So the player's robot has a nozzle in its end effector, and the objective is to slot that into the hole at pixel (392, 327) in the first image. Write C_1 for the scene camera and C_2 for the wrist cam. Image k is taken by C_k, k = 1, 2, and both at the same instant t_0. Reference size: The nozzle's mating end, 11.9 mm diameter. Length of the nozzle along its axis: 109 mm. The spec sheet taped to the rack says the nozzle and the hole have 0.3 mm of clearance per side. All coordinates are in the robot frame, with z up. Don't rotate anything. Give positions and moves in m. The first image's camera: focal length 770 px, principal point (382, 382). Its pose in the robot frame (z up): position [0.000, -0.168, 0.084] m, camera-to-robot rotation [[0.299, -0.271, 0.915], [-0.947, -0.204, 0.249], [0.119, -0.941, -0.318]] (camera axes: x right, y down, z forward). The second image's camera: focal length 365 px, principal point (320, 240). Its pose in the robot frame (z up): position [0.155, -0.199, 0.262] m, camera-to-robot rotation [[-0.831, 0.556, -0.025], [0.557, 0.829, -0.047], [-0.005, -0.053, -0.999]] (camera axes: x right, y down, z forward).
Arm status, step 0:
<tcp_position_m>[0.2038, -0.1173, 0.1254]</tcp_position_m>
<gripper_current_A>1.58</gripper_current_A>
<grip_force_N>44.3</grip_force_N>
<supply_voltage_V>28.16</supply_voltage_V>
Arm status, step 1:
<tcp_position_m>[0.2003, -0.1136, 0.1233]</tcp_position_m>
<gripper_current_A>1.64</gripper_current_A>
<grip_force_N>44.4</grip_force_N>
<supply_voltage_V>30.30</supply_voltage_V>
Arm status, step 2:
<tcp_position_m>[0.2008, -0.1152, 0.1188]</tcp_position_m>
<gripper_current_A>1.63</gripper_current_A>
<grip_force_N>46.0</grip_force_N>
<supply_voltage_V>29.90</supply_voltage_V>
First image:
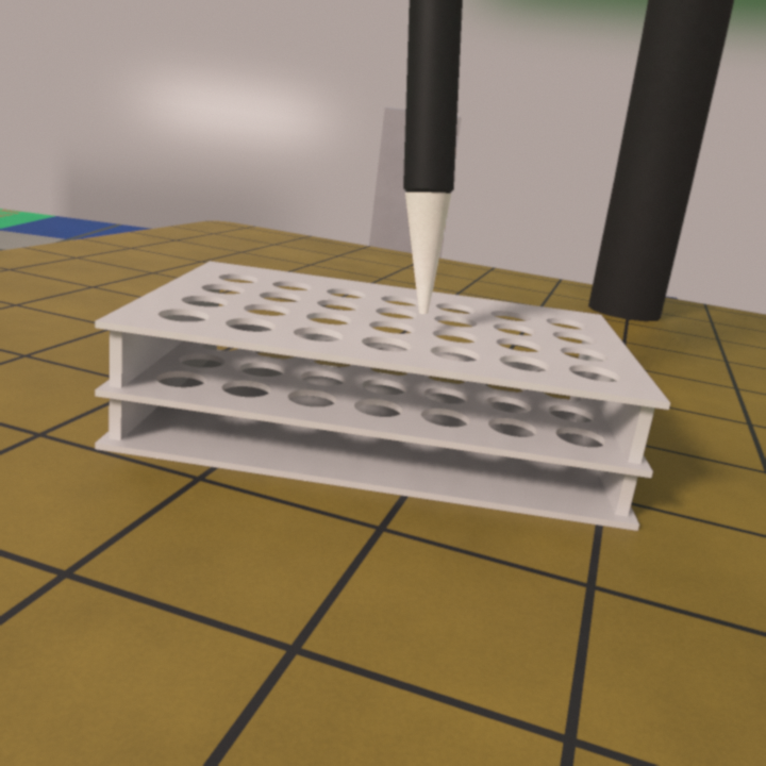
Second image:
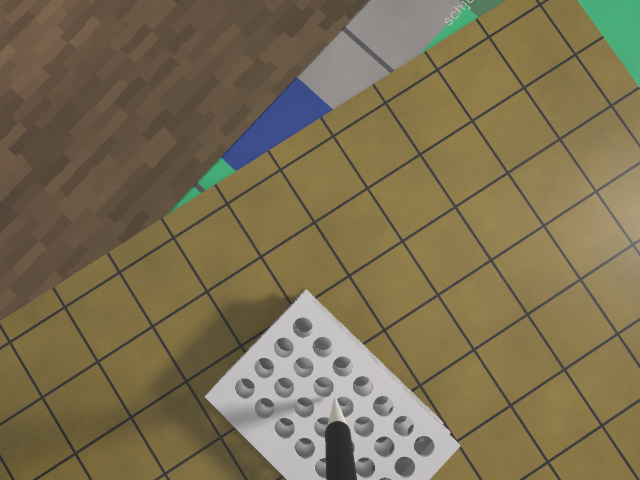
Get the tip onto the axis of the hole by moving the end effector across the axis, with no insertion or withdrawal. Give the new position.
[0.1995, -0.1074, 0.1188]

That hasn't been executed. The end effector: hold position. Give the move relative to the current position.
[0.0000, 0.0000, 0.0000]
